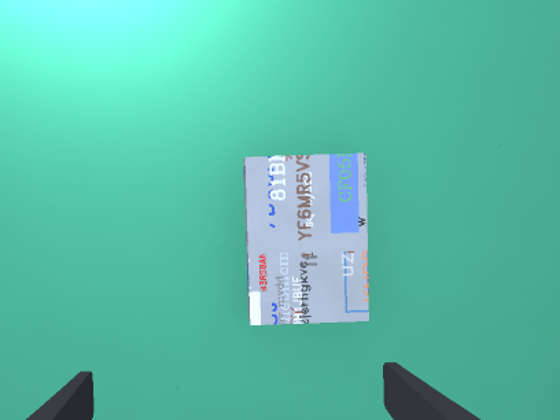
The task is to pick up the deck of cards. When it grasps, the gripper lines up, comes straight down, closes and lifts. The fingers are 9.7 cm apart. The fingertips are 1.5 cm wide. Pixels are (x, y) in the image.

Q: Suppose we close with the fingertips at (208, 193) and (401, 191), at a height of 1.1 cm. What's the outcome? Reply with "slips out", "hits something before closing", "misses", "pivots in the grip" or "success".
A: success
